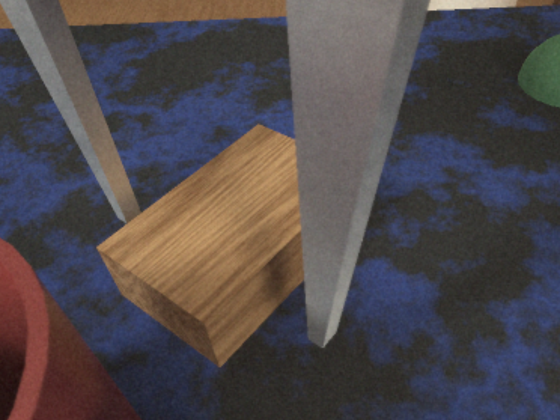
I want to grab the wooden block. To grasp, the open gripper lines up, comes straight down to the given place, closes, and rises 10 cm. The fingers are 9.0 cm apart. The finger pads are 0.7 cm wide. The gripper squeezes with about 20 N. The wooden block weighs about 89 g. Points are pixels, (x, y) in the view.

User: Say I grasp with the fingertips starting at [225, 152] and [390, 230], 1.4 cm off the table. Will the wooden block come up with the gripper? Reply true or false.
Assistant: true
